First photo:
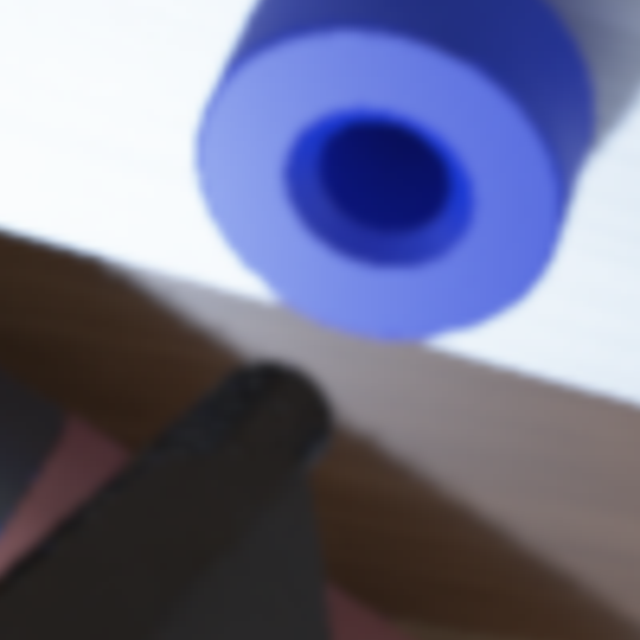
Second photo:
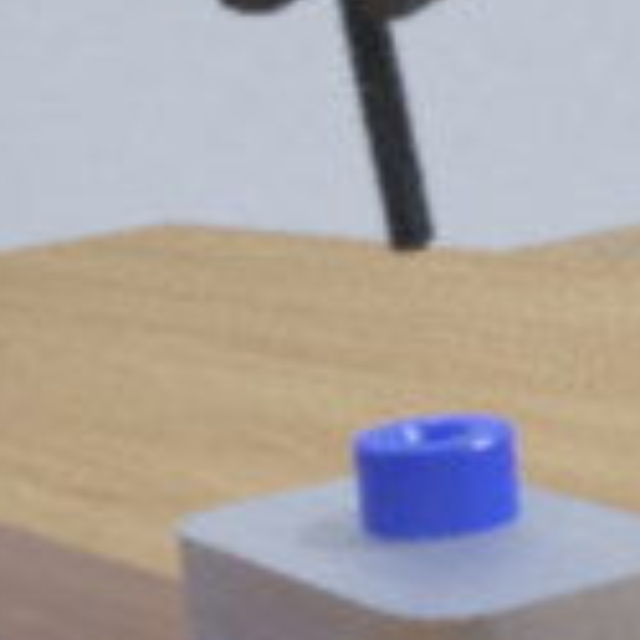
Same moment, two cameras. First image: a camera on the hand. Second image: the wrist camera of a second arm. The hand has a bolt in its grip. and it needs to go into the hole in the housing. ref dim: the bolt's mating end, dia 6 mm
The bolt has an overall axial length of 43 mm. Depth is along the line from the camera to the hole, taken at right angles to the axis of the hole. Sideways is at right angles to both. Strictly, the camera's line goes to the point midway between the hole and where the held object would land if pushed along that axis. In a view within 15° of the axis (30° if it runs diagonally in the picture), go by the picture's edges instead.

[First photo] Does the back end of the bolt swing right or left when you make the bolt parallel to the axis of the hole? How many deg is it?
11° right
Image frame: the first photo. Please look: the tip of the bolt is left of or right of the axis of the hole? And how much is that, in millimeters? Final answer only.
0.6 mm left
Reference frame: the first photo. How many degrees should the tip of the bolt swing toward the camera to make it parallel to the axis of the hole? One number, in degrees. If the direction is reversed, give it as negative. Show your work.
Tip at (277, 413)
10 mm back along its center line: (203, 483)
If it were straight, that would be at (229, 532)
The difference has a component of 32.8 px toward the camera
At about 17.14 px/mm, that's 32.8 / 17.14 = 1.9 mm
Its back end leans asin(1.9 / 10) = 11° that way, so its tip points away from the camera
So: 11
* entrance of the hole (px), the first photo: (379, 189)
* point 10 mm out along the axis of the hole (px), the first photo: (340, 288)
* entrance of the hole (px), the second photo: (432, 432)
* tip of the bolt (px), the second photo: (413, 244)
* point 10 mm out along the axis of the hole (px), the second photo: (424, 349)
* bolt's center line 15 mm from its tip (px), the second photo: (387, 121)
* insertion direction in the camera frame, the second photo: [0.09, 0.96, 0.26]
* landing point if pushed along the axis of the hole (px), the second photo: (431, 434)
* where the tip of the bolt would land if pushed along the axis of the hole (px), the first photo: (370, 180)
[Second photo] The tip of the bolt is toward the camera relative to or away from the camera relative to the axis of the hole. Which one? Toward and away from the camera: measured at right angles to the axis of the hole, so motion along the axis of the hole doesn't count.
toward
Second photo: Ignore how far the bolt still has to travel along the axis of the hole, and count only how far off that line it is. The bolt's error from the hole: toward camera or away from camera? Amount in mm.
Toward camera, 0.7 mm.
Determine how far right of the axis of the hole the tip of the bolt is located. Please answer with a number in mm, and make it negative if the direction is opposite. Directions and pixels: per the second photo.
-0.1
